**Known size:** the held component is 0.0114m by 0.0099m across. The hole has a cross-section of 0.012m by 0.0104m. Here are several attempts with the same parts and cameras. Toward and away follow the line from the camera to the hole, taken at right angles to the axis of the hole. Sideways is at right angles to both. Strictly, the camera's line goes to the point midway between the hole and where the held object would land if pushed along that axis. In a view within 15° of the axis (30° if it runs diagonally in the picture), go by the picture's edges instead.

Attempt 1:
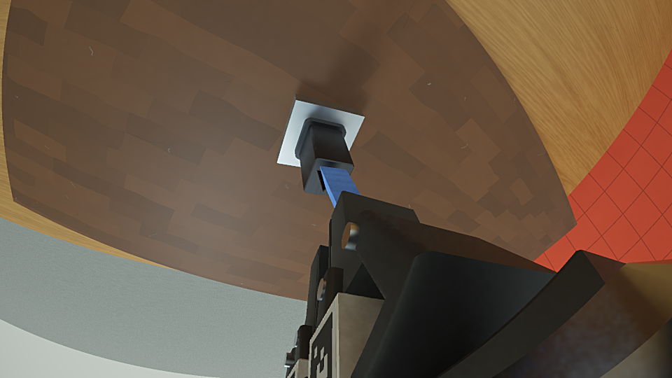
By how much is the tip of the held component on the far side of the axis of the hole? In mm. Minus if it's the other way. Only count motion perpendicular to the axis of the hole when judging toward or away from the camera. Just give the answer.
-5.5
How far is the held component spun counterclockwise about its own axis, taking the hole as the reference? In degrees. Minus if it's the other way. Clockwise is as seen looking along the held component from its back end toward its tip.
0
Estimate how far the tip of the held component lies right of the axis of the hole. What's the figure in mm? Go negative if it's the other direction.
1.2
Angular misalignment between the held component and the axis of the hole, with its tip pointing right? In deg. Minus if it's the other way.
-7
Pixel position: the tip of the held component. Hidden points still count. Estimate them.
[330, 174]
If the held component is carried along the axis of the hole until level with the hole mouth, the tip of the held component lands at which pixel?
[329, 169]
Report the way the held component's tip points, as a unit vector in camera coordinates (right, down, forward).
[-0.28, -0.59, 0.76]

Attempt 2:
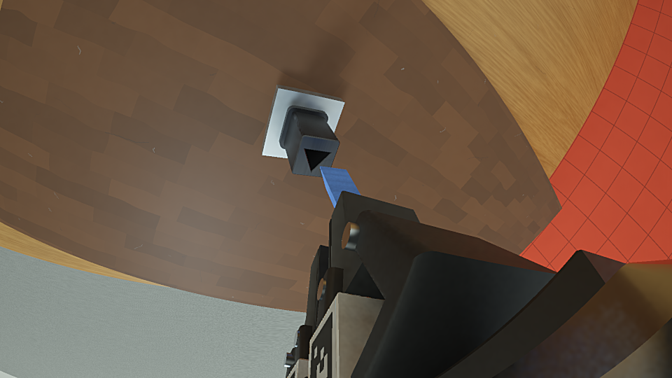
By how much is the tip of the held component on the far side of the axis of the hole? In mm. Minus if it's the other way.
2.4
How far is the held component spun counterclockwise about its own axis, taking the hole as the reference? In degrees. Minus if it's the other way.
0
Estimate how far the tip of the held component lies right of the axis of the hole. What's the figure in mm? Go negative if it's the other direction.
2.6
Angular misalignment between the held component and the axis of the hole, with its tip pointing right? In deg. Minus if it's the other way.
0
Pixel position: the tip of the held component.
[330, 174]
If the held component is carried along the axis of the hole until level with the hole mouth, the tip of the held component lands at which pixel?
[323, 159]
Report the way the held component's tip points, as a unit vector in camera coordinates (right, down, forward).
[-0.28, -0.59, 0.76]

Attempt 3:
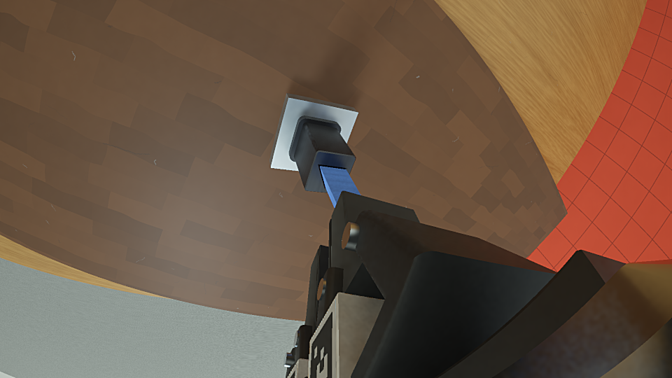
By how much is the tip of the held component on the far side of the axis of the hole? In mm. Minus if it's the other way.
0.0
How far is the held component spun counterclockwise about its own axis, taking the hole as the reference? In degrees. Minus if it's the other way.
0
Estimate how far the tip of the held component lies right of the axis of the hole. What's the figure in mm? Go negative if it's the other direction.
0.0
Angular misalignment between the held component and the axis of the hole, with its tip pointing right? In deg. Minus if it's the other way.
0
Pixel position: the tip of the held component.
[330, 174]
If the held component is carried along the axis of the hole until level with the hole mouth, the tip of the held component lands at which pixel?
[330, 174]
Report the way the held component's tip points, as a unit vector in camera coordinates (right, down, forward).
[-0.28, -0.59, 0.76]

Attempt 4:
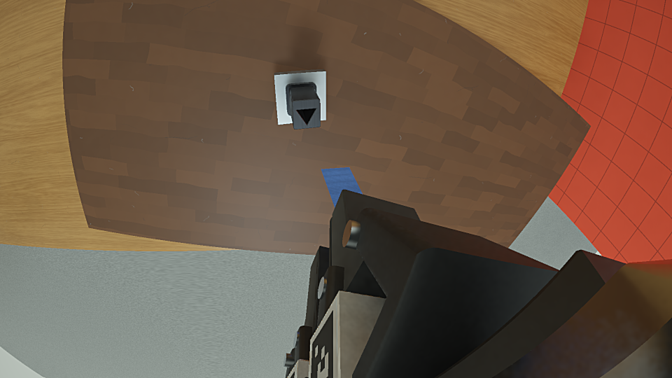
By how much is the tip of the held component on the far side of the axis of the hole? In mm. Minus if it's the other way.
-1.5
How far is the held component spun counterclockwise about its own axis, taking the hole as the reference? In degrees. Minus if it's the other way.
-4
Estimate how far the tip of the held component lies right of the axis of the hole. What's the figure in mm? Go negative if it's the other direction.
2.7
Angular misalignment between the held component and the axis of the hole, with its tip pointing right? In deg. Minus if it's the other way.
-1
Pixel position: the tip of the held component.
[334, 174]
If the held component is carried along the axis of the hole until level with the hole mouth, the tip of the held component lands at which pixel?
[310, 110]
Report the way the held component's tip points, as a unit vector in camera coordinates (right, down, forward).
[-0.24, -0.60, 0.77]
